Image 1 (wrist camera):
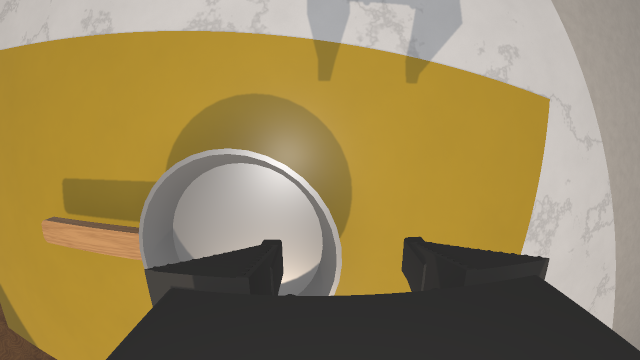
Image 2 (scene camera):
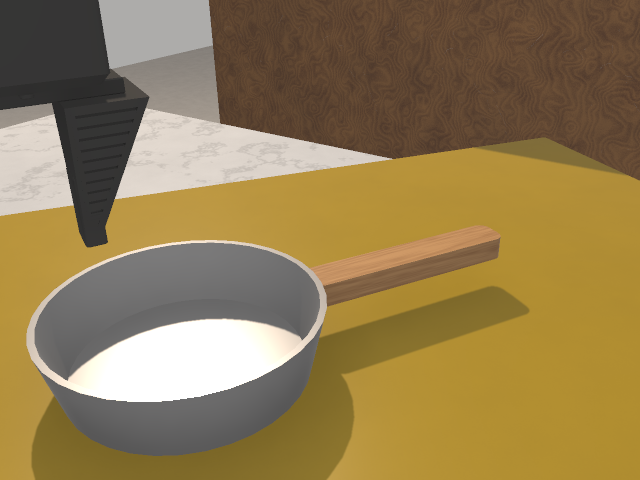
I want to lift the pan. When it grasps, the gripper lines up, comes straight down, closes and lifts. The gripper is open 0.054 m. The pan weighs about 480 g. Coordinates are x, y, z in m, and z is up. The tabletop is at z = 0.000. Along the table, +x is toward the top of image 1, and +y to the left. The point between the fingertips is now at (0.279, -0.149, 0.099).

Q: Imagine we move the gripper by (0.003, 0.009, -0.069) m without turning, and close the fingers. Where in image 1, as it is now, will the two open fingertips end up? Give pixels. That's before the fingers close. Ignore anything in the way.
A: (280, 212) and (362, 211)

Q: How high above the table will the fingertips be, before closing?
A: 0.030 m

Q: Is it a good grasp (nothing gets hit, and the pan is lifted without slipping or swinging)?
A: No.
